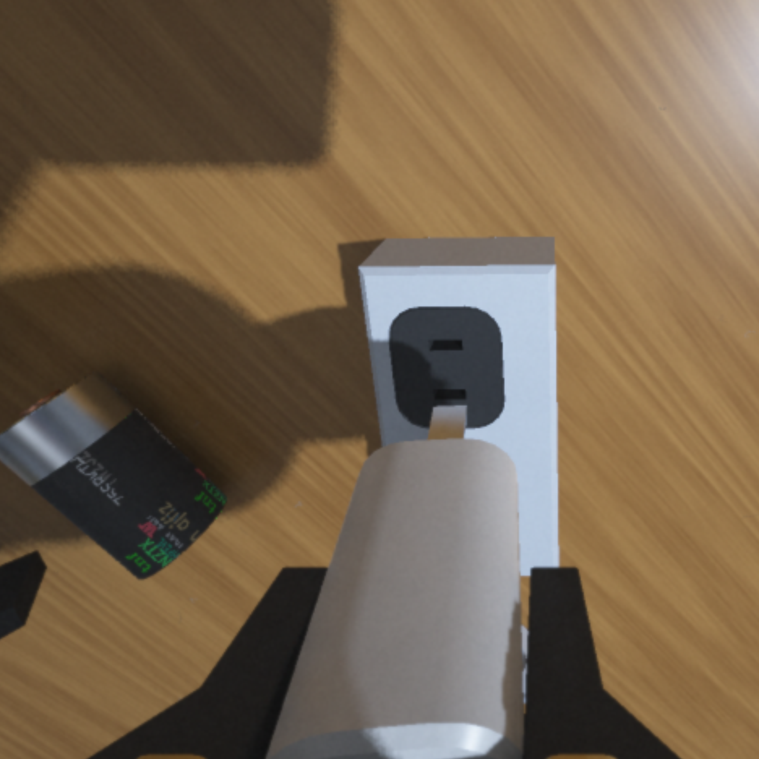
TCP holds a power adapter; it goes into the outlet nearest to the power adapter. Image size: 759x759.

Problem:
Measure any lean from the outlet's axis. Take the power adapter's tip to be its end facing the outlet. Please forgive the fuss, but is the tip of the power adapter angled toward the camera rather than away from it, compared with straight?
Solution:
Yes

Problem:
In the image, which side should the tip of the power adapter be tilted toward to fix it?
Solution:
Right

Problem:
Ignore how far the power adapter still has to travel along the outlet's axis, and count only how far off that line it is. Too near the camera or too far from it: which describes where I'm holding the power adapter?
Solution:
Too far from it.

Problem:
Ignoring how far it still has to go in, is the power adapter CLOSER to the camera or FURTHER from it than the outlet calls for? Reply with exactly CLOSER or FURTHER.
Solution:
FURTHER

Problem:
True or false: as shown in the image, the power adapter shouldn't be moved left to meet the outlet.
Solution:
False

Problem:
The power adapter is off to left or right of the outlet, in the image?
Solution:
Right

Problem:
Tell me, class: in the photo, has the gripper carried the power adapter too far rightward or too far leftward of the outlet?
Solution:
It has carried it too far rightward.
